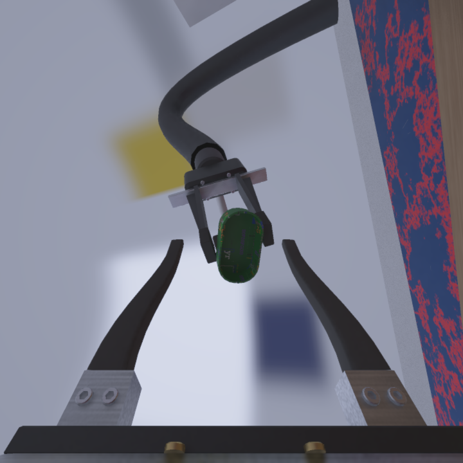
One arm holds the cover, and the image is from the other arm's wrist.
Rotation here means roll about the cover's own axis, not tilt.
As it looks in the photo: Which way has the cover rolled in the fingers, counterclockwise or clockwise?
clockwise

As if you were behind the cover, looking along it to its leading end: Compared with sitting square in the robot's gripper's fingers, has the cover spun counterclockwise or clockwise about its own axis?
counterclockwise
